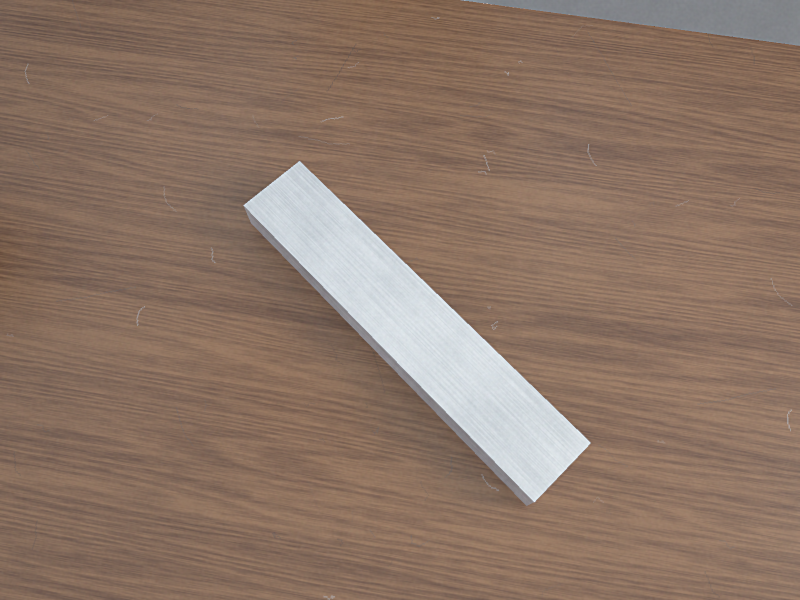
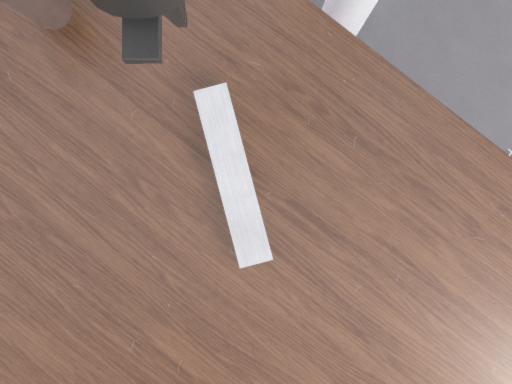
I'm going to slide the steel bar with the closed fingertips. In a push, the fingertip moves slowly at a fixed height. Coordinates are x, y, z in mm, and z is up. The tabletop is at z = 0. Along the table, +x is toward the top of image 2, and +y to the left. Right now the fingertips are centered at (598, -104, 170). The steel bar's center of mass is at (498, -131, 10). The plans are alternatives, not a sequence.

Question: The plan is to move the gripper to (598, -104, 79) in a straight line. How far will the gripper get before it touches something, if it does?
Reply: All the way

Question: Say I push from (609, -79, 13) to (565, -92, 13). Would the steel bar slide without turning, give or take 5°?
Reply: Yes.
